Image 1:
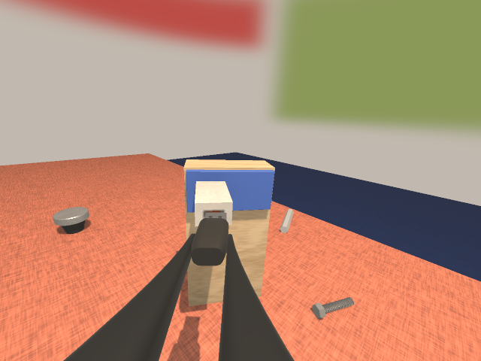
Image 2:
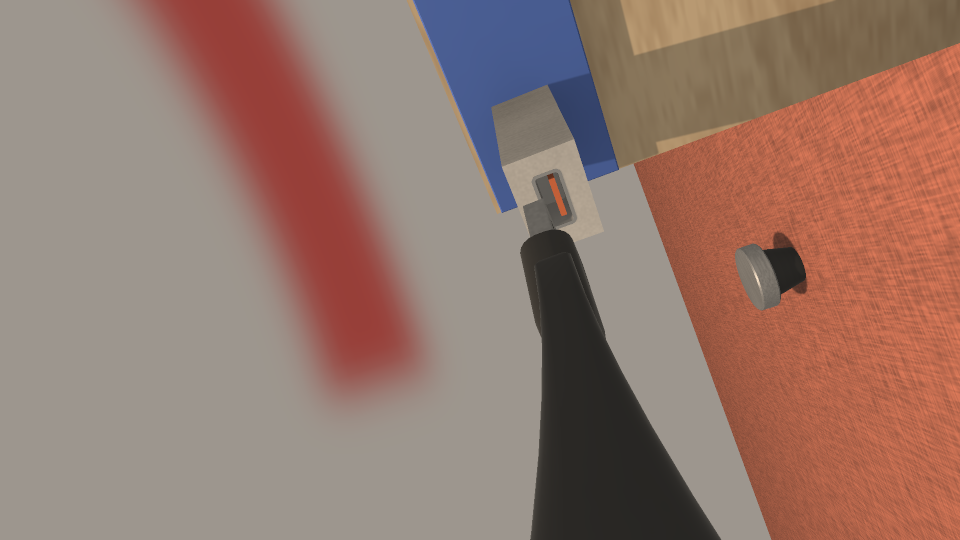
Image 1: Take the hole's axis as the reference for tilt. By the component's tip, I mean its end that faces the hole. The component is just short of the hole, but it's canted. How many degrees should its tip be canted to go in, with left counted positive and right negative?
+10°
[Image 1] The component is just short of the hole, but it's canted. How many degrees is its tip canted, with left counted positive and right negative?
-10°
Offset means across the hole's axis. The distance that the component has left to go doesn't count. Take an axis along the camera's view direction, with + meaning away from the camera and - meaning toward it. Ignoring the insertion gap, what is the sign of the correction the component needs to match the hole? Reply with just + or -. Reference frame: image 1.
+
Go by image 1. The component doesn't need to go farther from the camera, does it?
Yes, it does.
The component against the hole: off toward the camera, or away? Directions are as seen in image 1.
toward the camera
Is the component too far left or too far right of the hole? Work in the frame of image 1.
right
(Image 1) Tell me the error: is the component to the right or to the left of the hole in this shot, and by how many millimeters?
To the right, 1.4 millimeters
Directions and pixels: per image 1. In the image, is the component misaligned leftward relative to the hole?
No
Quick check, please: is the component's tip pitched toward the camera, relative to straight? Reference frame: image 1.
No
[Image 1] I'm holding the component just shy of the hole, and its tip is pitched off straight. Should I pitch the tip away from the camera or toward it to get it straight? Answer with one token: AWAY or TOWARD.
TOWARD
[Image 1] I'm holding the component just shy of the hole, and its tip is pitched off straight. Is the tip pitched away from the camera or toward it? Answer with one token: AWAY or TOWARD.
AWAY
